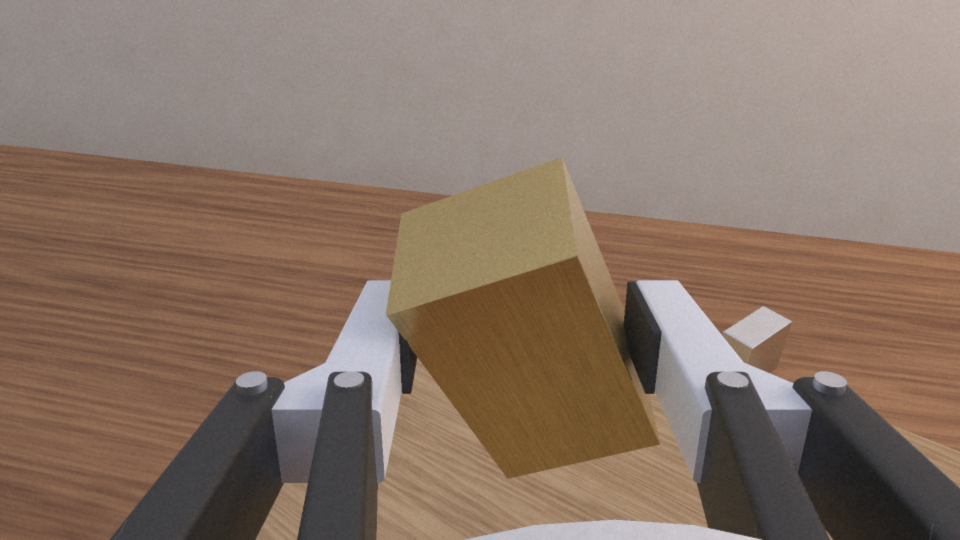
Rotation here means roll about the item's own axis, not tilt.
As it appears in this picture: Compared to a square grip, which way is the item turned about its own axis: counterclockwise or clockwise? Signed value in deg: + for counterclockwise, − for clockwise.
23

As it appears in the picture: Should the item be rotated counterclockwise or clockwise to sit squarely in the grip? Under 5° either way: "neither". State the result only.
Clockwise

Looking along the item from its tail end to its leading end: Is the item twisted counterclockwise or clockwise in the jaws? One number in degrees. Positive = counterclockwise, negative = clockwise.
23

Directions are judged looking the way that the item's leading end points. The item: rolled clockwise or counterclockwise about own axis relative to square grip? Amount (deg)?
Counterclockwise, 23°
